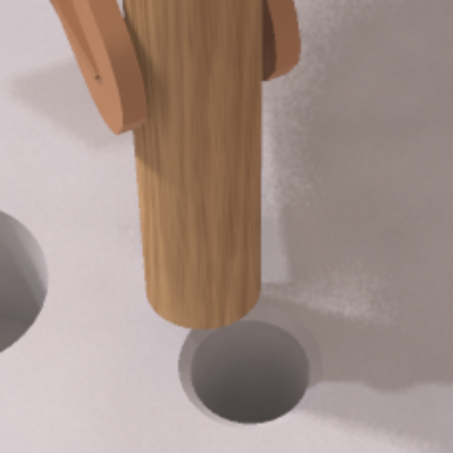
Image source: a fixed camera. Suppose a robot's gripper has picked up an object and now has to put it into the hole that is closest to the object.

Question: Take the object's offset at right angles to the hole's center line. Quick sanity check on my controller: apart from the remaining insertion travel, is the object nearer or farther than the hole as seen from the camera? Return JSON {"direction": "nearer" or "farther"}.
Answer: {"direction": "farther"}
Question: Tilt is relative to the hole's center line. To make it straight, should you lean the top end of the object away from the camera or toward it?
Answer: toward
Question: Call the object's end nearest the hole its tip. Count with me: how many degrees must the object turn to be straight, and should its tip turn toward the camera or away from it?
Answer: 11 degrees, away from the camera.
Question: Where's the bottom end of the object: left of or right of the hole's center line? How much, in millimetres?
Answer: 7.8 mm left
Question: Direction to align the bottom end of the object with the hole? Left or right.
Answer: right
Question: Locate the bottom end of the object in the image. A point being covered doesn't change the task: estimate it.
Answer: [203, 293]
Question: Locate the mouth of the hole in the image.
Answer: [250, 365]
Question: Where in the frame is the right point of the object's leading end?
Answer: [252, 292]
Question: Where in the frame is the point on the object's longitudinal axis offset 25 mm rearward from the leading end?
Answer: [199, 177]
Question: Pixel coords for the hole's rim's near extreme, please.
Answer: [250, 418]
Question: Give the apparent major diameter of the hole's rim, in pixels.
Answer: 120
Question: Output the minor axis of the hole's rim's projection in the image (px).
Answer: 104
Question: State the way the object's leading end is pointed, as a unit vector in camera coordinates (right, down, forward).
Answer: [0.02, 0.60, 0.80]
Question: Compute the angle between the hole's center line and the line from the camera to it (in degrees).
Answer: 30
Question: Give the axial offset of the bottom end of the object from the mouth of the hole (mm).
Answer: 9.0
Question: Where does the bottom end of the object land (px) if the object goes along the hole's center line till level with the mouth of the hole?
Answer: [204, 322]
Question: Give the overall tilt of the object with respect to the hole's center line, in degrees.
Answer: 11
